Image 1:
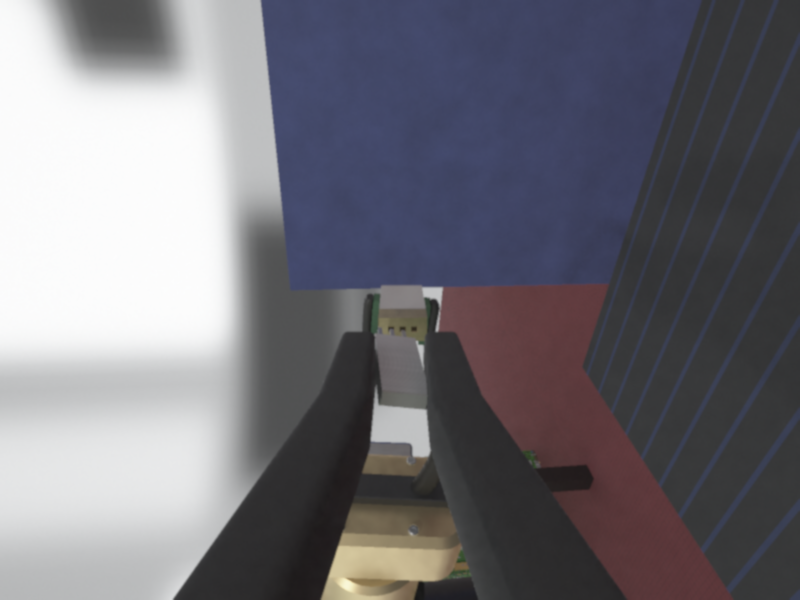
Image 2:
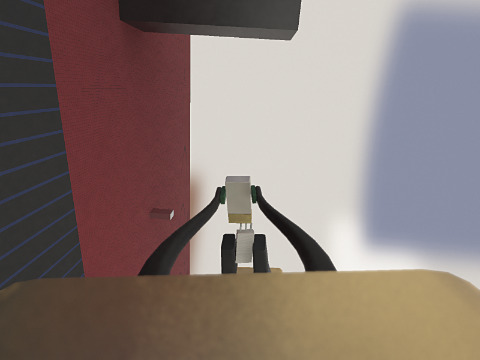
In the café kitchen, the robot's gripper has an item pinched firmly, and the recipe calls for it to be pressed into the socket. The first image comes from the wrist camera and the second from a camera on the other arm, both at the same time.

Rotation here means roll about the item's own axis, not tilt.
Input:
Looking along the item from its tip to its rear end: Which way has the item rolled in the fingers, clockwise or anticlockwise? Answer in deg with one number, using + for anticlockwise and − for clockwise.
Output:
12
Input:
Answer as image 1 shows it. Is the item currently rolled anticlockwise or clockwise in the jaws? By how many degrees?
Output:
12 deg clockwise
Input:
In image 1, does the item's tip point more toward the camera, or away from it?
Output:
away
